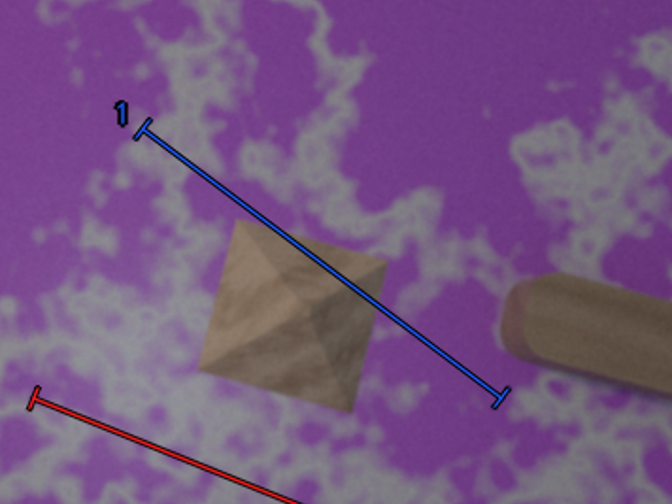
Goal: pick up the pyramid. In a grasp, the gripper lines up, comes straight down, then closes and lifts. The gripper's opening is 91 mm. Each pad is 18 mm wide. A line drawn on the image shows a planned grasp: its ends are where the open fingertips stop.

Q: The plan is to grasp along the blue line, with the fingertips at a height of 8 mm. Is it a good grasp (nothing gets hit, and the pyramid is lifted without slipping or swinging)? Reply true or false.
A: false
